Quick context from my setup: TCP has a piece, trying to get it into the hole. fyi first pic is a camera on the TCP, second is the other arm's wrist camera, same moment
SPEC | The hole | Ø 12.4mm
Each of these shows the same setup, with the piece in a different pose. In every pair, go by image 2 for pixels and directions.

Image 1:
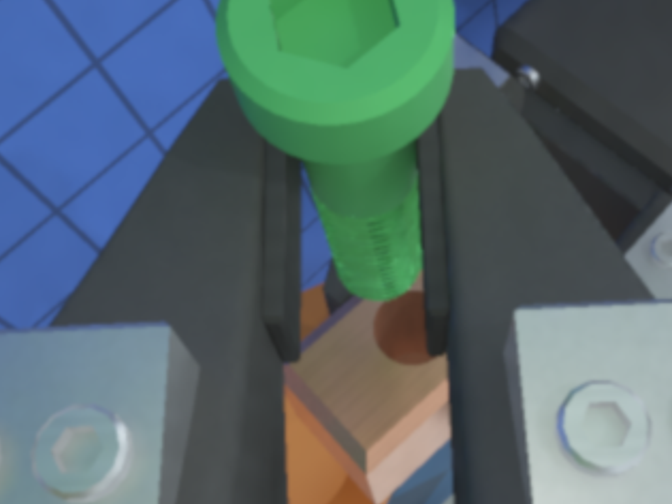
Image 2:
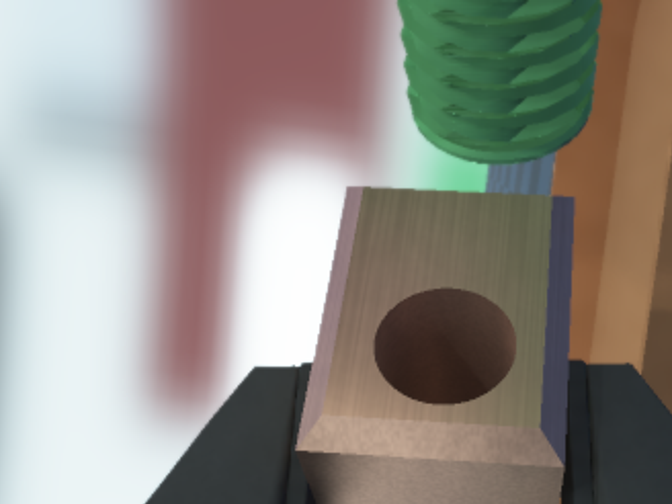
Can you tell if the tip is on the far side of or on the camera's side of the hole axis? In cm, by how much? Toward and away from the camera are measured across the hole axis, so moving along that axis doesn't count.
0.14 cm to the far side
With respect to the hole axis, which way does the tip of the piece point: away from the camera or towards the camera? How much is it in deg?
3 degrees towards
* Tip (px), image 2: (501, 107)
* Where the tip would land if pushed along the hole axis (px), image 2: (496, 330)
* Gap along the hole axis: 2.33 cm

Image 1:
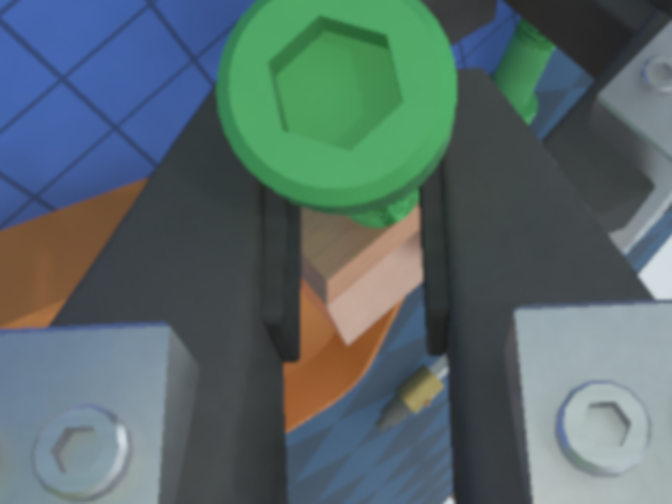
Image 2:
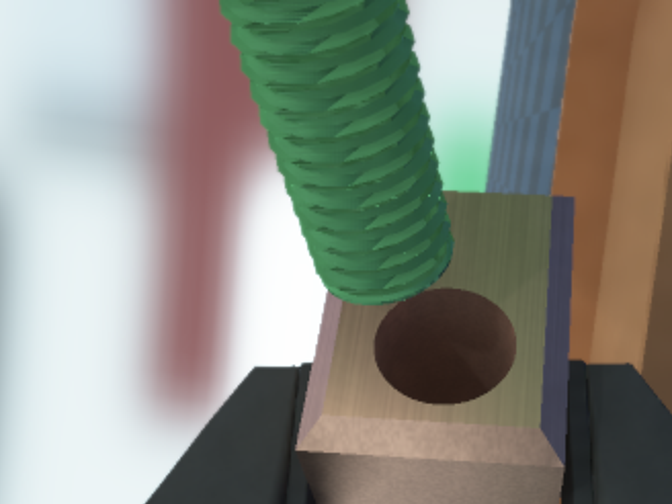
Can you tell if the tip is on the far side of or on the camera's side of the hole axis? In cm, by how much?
0.54 cm to the far side
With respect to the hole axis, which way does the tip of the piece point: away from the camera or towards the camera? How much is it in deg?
9 degrees towards
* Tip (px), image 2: (386, 259)
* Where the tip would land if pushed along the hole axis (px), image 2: (391, 300)
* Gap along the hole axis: 0.52 cm

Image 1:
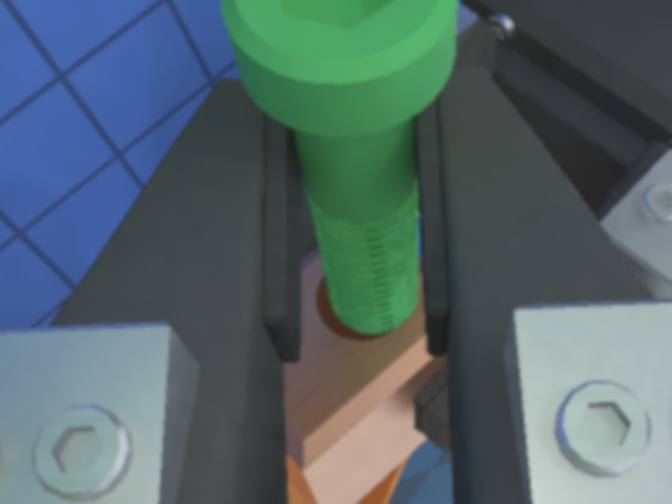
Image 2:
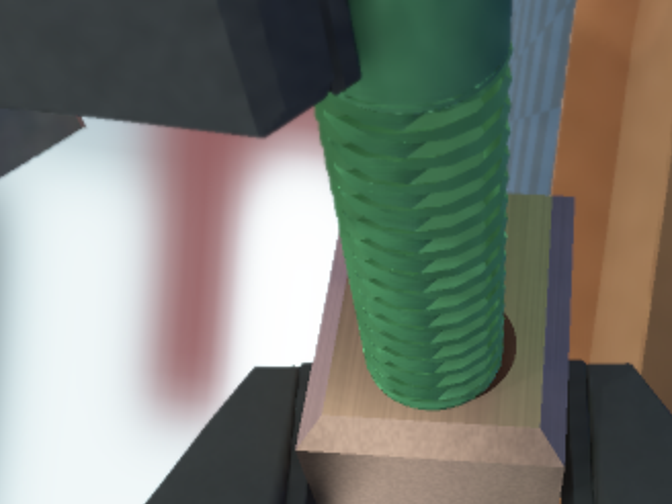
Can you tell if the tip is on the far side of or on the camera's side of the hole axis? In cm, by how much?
0.12 cm to the camera's side
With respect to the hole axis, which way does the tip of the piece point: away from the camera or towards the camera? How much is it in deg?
0 degrees
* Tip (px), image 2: (434, 355)
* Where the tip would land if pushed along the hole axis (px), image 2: (434, 356)
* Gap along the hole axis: 0.02 cm

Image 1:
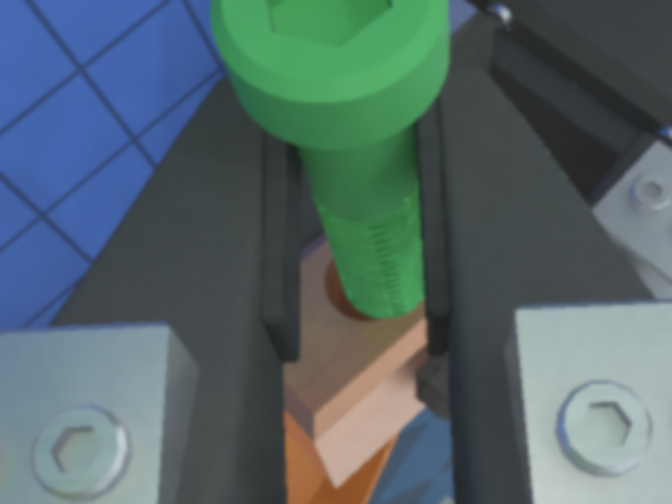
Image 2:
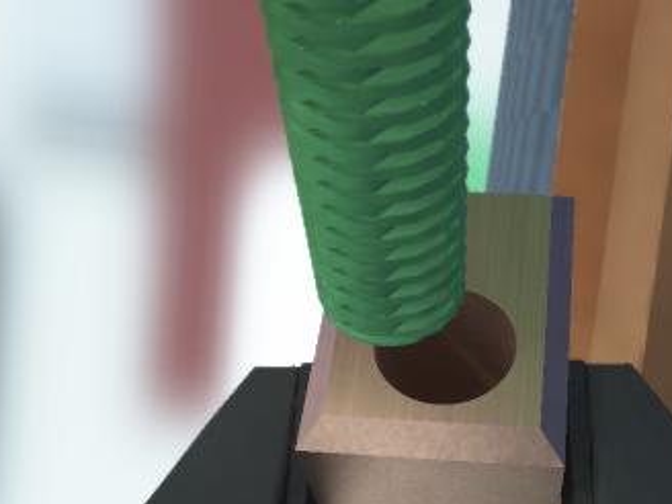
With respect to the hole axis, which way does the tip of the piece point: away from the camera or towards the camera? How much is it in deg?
2 degrees towards
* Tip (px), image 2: (391, 291)
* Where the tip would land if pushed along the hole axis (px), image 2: (399, 345)
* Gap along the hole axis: 0.71 cm

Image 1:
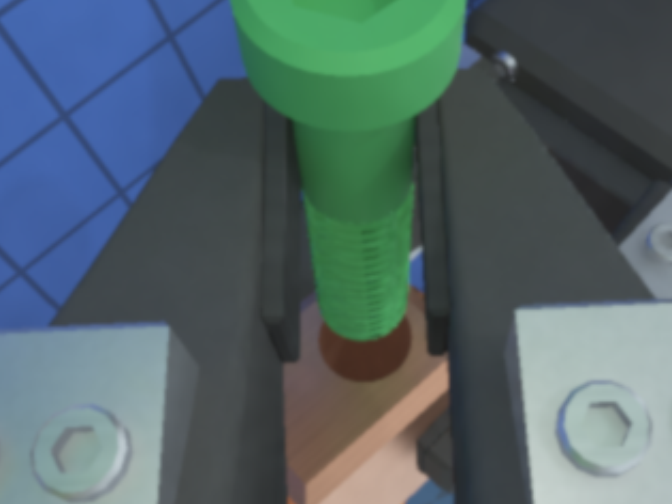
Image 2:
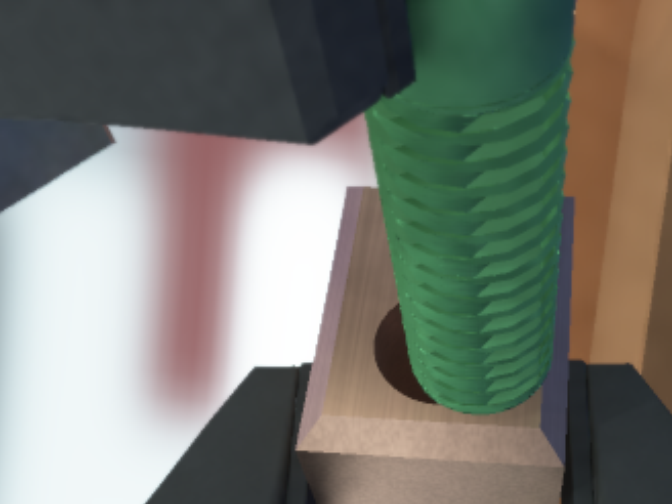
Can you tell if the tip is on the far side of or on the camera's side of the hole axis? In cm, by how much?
0.31 cm to the camera's side
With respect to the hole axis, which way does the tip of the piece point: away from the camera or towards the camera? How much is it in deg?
1 degree away
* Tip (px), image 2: (481, 357)
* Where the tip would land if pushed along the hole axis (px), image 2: (481, 372)
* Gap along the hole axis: 0.22 cm

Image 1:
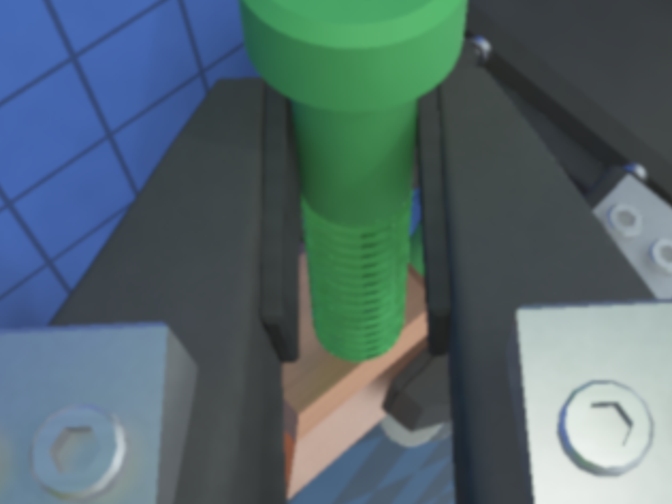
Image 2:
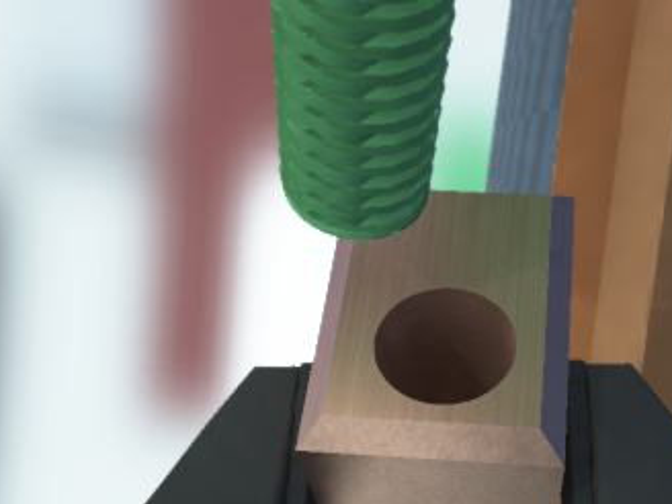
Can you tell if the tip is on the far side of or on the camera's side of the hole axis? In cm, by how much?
0.82 cm to the far side
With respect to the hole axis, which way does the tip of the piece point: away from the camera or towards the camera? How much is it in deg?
2 degrees away
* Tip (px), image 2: (355, 187)
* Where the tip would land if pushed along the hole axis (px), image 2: (371, 278)
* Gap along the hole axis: 1.09 cm
